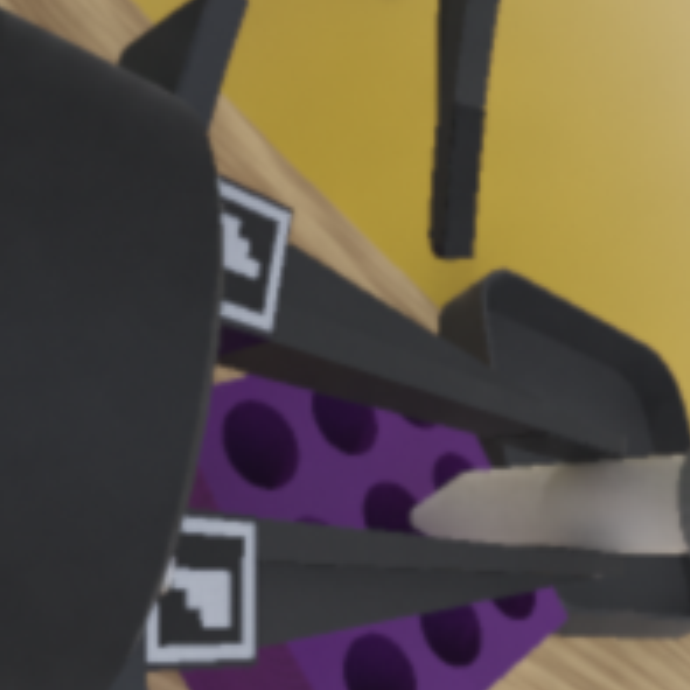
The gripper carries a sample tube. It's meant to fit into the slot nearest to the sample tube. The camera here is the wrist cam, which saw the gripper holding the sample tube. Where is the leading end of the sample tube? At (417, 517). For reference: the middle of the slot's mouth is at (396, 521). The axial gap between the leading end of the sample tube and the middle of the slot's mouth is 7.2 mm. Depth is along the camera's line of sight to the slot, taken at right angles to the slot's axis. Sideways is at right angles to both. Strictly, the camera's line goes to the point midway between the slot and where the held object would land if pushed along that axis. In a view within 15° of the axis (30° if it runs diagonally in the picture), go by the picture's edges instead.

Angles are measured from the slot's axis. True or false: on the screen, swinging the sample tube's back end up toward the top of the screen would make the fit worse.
False
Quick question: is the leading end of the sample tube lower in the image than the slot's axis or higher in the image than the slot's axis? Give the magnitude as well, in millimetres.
Lower, 1.8 mm
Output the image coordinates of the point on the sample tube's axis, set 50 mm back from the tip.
(589, 508)
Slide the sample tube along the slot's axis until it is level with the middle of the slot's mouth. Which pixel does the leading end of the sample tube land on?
(399, 528)
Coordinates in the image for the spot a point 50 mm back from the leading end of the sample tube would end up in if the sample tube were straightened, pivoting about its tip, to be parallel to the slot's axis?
(569, 433)
